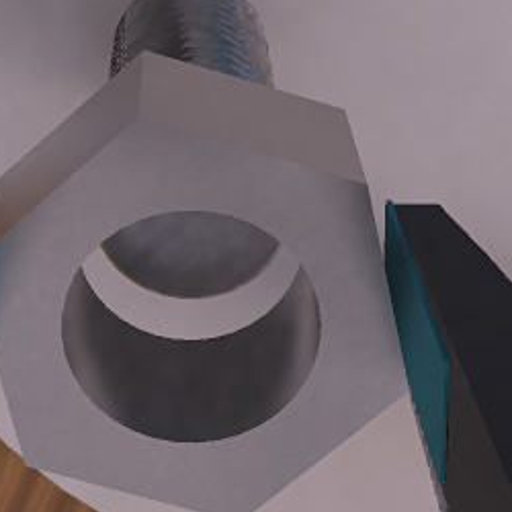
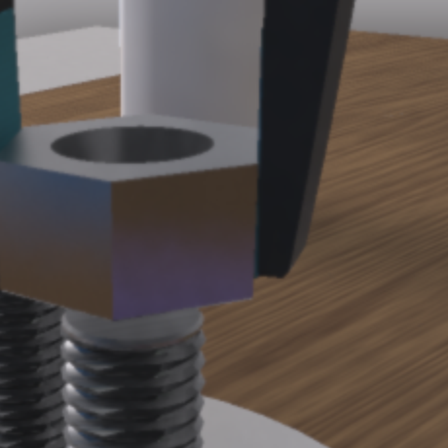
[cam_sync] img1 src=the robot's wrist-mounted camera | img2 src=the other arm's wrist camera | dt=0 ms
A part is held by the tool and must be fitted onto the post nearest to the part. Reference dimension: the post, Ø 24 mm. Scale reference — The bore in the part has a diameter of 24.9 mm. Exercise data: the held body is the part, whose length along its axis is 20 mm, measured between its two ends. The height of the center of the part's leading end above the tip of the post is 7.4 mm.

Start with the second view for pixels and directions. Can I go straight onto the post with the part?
Yes. It's lined up and straight, so push it straight on.
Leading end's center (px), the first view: (190, 238)
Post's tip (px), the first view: (191, 210)
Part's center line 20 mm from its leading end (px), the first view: (191, 327)
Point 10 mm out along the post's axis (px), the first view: (192, 249)
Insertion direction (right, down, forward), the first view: [0.00, -0.30, 0.95]
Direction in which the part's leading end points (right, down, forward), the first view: [0.00, -0.30, 0.95]
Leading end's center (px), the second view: (132, 271)
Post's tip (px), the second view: (132, 314)
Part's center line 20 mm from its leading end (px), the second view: (132, 146)
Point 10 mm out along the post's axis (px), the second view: (131, 255)
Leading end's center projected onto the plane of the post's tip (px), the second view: (133, 314)
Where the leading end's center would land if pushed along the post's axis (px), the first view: (190, 210)
